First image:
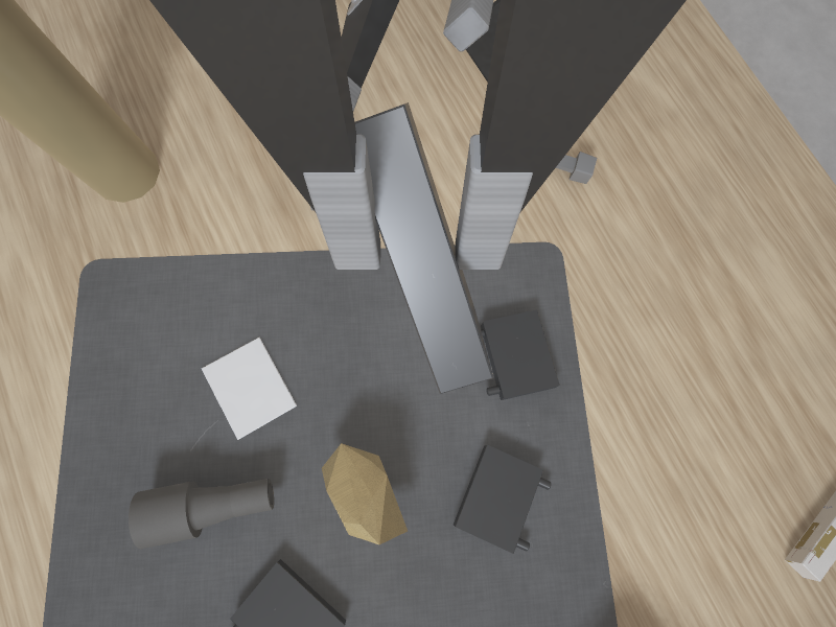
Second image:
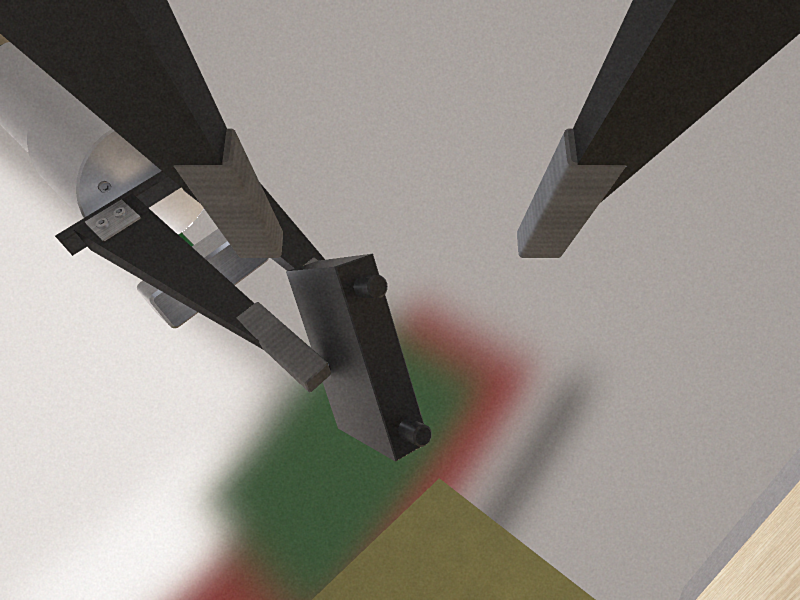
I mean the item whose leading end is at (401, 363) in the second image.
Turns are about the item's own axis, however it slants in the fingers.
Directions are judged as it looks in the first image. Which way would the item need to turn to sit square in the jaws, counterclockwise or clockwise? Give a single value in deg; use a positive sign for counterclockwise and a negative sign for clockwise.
-19

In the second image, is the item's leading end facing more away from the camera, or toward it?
toward
